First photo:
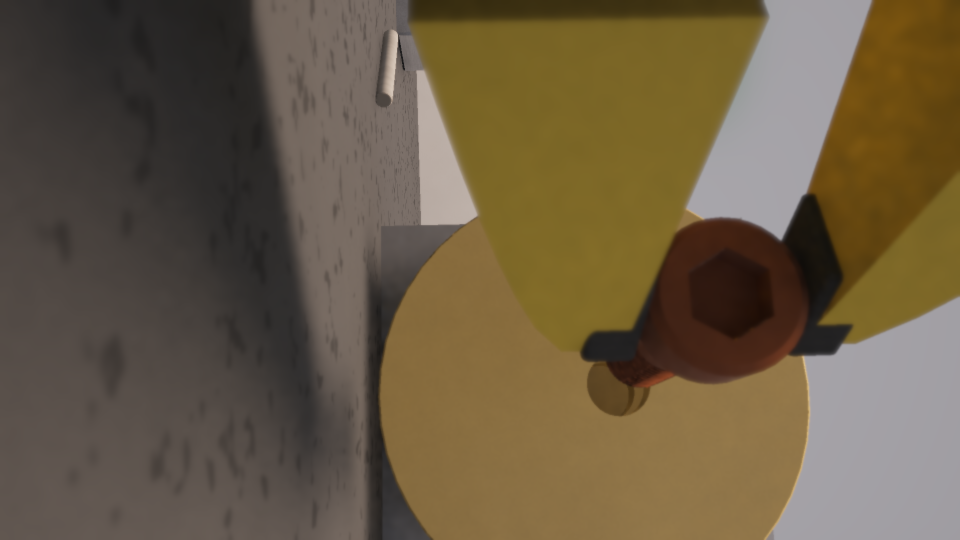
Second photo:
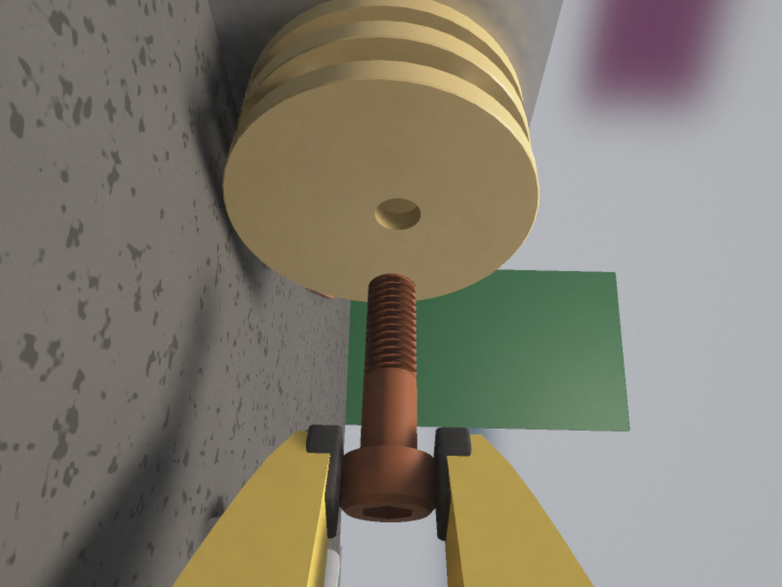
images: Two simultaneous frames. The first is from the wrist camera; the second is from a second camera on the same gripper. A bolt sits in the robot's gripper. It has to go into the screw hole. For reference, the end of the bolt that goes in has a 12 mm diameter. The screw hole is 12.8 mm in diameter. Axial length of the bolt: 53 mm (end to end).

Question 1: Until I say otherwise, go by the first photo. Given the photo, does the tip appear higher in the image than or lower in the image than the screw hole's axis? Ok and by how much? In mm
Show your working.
Tip at [637, 354], screw hole at [618, 384]
Gap along the axis ≈ 26.5 mm
Pushed straight in, it lands at [611, 371]
Its miss has a component of 12.7 px up in the image
Scale that way ≈ 5.01 px/mm
Offset = 12.7 / 5.01 = 2.5 mm
=> higher, 2.5 mm
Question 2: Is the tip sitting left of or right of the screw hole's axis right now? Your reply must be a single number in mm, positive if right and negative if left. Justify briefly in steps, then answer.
Tip at [637, 354], screw hole at [618, 384]
Gap along the axis ≈ 26.5 mm
Pushed straight in, it lands at [611, 371]
Its miss has a component of 6.5 px left
Scale that way ≈ 4.98 px/mm
Offset = 6.5 / 4.98 = 1.3 mm
=> -1.3
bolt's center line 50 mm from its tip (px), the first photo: [723, 297]
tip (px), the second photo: [391, 286]
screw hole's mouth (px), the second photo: [398, 214]
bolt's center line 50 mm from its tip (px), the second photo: [387, 498]
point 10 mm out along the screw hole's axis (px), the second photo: [397, 242]
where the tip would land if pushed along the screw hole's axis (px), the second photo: [393, 208]
